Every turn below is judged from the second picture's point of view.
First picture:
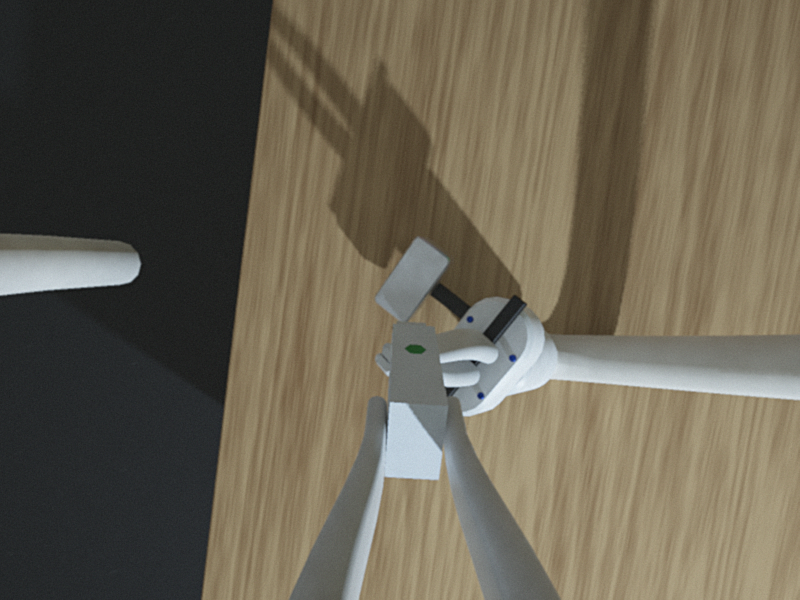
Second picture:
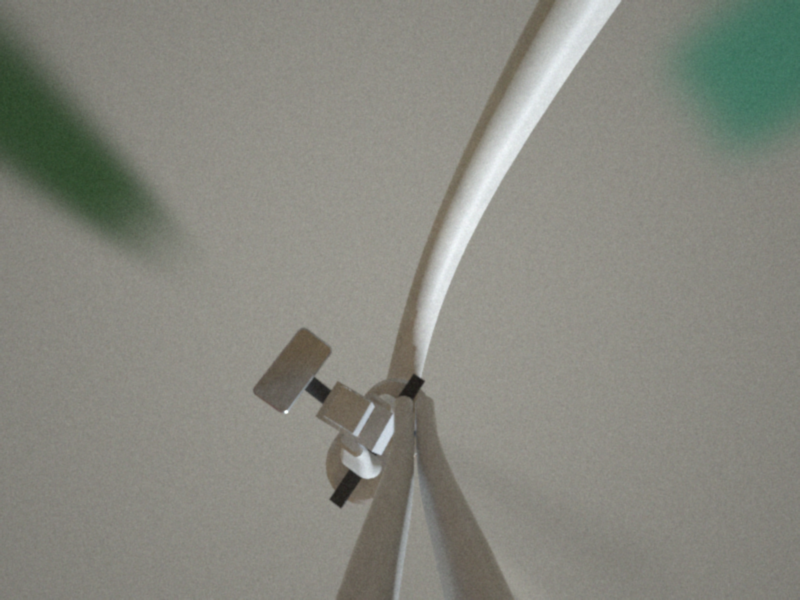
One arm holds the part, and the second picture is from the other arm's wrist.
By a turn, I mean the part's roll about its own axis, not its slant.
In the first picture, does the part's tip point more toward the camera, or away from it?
away

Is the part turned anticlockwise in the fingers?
yes

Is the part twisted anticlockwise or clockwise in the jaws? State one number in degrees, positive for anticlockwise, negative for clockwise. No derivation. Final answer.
4
